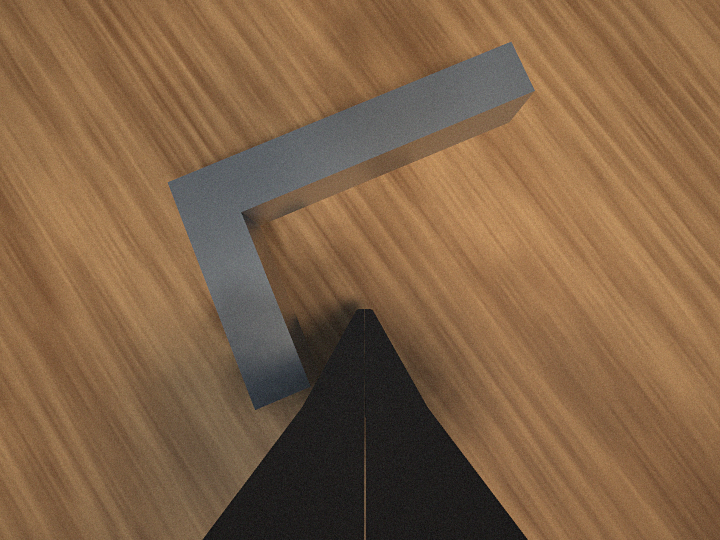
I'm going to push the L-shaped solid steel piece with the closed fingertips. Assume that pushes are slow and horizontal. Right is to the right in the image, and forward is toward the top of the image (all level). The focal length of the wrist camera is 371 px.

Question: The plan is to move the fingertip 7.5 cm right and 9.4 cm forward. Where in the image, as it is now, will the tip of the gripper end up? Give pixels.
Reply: (574, 50)

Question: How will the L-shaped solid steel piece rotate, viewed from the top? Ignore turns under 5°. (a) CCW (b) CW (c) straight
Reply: c
